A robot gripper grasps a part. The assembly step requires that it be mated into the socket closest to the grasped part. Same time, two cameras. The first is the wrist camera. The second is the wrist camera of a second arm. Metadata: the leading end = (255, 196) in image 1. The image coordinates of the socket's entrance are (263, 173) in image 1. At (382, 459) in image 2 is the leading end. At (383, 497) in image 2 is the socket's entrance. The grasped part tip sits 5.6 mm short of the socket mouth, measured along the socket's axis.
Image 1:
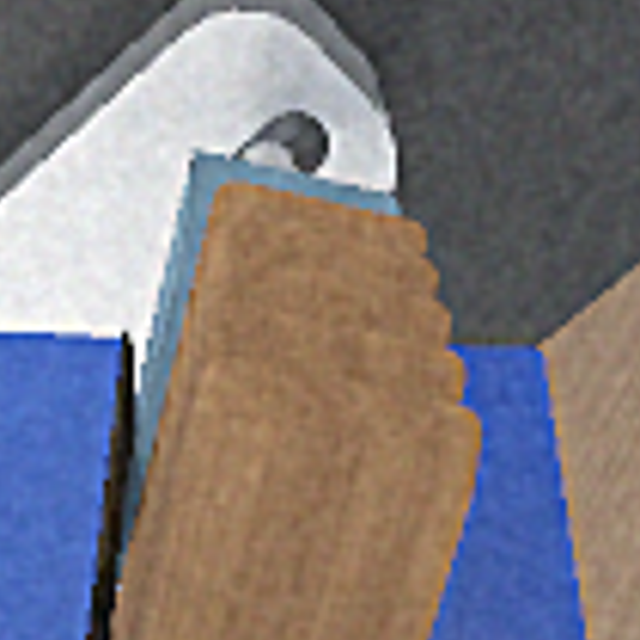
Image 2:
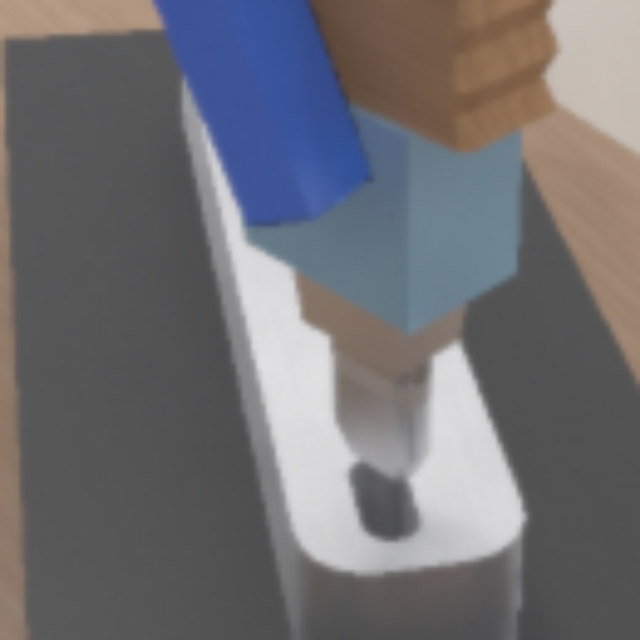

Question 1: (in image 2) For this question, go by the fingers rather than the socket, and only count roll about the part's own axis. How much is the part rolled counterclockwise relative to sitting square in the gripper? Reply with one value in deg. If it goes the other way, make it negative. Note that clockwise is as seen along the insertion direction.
-12

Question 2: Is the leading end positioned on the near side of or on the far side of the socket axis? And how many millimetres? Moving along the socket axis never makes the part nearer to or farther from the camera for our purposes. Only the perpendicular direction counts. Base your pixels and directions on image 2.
Far side, 1.0 mm

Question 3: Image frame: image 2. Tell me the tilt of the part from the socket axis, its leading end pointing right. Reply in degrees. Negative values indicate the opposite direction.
+1

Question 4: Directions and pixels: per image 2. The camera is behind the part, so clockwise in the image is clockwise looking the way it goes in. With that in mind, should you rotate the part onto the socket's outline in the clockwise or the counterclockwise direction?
Rotate it in the clockwise direction.

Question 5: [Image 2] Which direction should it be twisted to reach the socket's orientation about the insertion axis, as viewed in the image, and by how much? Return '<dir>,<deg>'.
clockwise,34
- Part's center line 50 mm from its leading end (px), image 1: (257, 425)
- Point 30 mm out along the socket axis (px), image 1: (261, 279)
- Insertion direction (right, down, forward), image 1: [0.02, -0.25, 0.97]
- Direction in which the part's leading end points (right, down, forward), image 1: [0.01, -0.26, 0.96]
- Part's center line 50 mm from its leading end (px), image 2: (376, 108)
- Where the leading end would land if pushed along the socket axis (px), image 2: (382, 492)
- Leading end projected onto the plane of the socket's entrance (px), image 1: (256, 179)
